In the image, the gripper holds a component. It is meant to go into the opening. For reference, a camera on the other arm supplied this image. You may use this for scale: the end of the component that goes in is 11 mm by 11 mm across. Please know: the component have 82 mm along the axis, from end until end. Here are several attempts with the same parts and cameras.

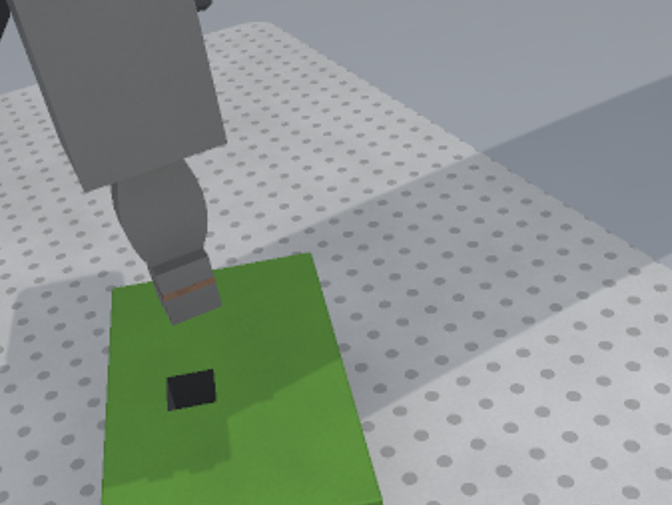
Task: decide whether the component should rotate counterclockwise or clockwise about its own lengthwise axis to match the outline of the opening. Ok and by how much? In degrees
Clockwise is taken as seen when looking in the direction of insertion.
Clockwise, 15°
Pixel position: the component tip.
(189, 302)
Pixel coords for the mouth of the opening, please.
(190, 389)
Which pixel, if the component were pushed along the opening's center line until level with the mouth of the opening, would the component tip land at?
(211, 386)

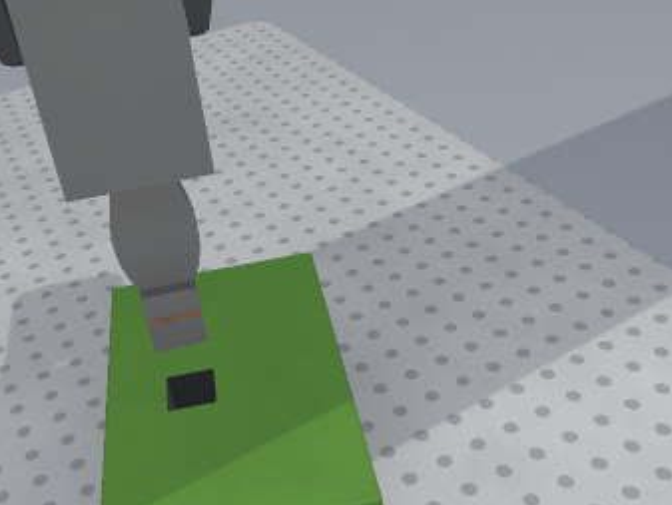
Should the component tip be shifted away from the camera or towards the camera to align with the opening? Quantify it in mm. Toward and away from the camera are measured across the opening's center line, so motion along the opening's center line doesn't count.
Away, 5.0 mm
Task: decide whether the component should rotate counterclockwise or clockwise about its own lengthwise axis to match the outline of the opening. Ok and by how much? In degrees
Clockwise, 4°
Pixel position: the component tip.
(179, 333)
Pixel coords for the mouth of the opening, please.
(190, 389)
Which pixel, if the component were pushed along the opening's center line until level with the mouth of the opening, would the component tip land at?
(198, 402)
